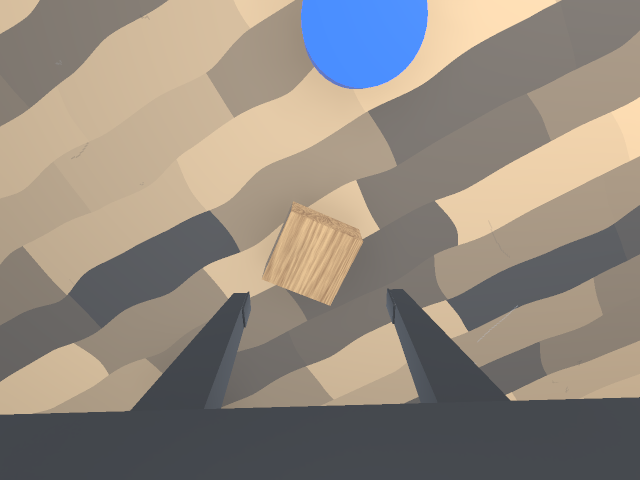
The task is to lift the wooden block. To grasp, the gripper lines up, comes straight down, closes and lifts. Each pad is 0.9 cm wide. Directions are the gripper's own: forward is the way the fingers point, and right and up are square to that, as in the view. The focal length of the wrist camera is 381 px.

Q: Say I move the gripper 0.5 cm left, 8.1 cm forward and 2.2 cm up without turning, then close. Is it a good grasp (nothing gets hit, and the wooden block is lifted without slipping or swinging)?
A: No.

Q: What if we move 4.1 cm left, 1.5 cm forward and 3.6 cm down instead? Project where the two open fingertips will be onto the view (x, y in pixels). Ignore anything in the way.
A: (181, 350) and (299, 347)

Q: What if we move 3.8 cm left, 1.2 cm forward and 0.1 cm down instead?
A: (175, 291) and (303, 288)
